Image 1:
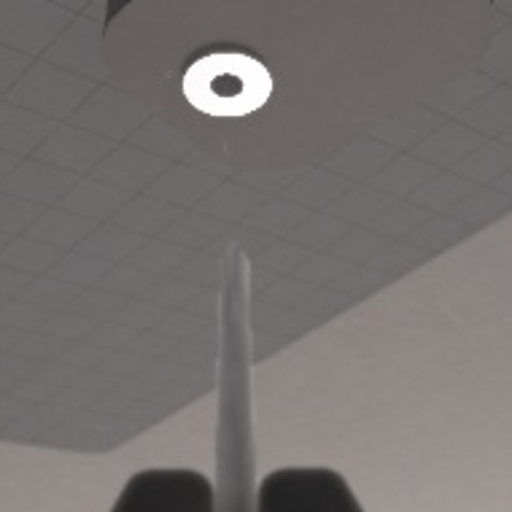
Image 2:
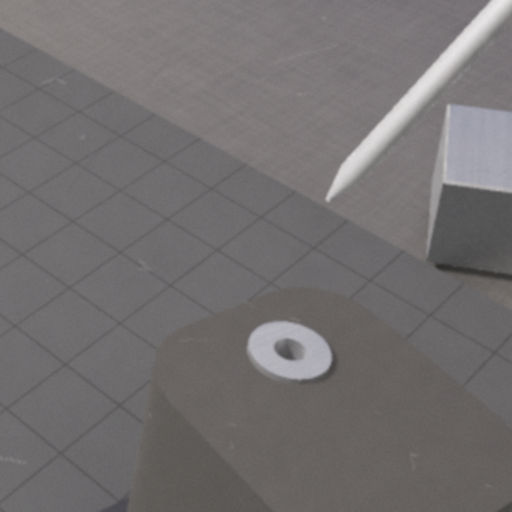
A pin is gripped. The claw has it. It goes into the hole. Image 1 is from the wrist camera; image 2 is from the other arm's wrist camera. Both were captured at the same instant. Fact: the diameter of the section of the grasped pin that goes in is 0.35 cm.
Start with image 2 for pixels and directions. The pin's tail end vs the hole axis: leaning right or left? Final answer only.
right

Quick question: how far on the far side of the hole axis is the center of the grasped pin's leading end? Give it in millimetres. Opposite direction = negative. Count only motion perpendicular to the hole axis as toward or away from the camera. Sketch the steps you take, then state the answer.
Image 2: tip at (327, 200), hole at (290, 349)
Image 1: tip at (234, 243), hole at (227, 85)
Let g be the gap along the axis, d the offset away from image 2's camera, and s the offset to the right in image 2
s ≈ -0.4 mm
In image 2 it looks 20.3 mm out along the axis: 0.77 g + 0.64 d = 20.3
In image 1 it looks 0.8 mm across the axis (right is positive): -0.98 d + 0.19 s = 0.8
Solving: g = 27.1 mm, d = -0.9 mm
Final answer: -0.9

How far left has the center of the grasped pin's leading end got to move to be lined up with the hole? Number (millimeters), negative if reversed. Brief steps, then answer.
Tip at (327, 200), hole at (290, 349)
Gap along the axis ≈ 27.3 mm
Pushed straight in, it lands at (286, 352)
Its miss has a component of 3.0 px left
Scale that way ≈ 6.82 px/mm
Offset = 3.0 / 6.82 = 0.4 mm
Final answer: -0.4
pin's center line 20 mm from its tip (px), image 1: (234, 331)
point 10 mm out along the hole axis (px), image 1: (227, 137)
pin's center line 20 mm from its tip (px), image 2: (427, 91)
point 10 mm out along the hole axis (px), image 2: (304, 297)
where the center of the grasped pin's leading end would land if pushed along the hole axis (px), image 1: (233, 88)
